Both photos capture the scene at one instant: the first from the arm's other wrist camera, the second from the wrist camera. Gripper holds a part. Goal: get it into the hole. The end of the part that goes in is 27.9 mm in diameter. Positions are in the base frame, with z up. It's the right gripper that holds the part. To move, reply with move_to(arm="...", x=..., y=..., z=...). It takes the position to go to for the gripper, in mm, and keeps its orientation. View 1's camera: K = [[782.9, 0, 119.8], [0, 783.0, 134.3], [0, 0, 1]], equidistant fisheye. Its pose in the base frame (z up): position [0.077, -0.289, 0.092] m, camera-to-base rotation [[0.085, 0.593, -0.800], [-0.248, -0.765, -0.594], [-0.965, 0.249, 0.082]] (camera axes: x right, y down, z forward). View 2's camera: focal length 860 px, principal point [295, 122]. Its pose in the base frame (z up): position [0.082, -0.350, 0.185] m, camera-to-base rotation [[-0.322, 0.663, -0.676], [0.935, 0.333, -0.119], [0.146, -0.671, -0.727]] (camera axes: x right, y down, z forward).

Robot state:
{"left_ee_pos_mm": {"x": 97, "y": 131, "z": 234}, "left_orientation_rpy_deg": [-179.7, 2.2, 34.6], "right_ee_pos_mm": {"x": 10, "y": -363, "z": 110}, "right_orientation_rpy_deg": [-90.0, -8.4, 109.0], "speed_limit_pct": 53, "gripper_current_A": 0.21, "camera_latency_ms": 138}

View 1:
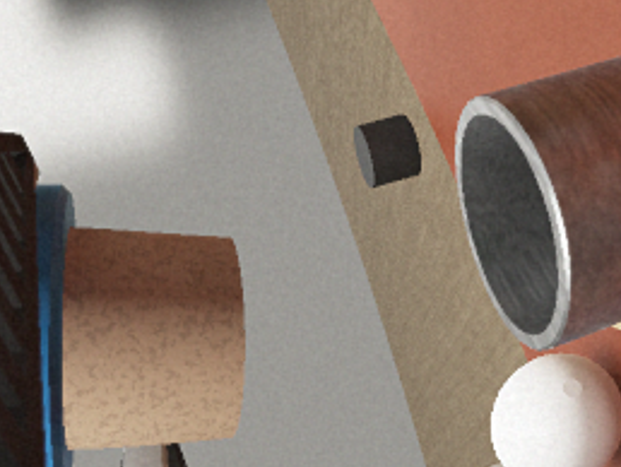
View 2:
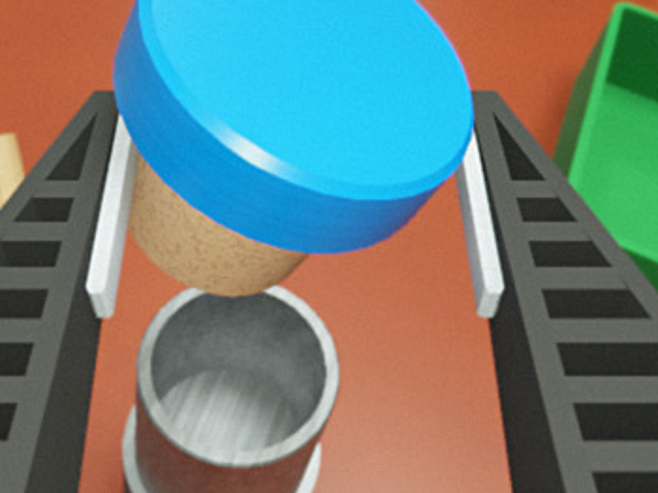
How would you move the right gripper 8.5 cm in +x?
move_to(arm="right", x=95, y=-363, z=110)

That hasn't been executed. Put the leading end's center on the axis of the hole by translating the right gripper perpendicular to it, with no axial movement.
move_to(arm="right", x=11, y=-356, z=110)
